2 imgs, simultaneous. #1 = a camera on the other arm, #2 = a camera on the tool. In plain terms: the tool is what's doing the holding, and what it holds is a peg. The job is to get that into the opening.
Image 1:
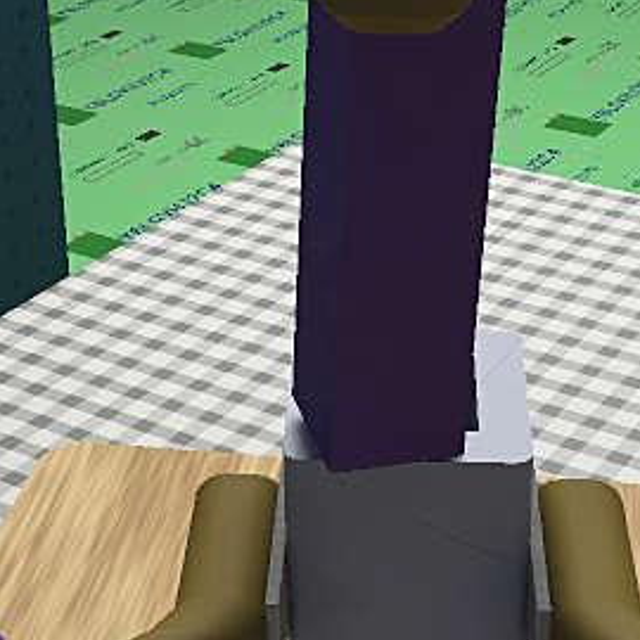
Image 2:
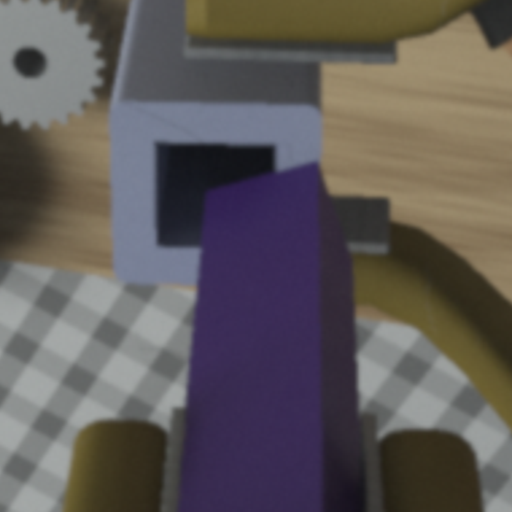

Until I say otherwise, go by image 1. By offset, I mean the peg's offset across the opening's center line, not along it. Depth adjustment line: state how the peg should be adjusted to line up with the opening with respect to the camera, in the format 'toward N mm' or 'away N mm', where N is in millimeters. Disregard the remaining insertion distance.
away 6 mm
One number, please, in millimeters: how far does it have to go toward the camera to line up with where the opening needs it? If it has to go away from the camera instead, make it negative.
-6 mm
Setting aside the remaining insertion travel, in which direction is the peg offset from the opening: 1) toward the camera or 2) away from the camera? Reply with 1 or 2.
1
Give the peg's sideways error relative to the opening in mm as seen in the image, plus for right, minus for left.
-2 mm
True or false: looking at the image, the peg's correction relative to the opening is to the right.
True
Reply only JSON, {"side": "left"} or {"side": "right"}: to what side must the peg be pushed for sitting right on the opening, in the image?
{"side": "right"}
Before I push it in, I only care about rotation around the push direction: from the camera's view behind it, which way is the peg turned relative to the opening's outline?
Counterclockwise
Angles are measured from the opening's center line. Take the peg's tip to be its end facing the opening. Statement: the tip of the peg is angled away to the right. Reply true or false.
false
